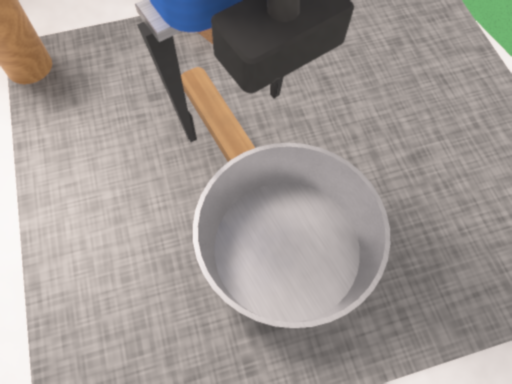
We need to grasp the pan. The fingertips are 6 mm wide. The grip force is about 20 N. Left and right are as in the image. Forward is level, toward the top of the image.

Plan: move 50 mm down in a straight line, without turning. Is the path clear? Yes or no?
Yes
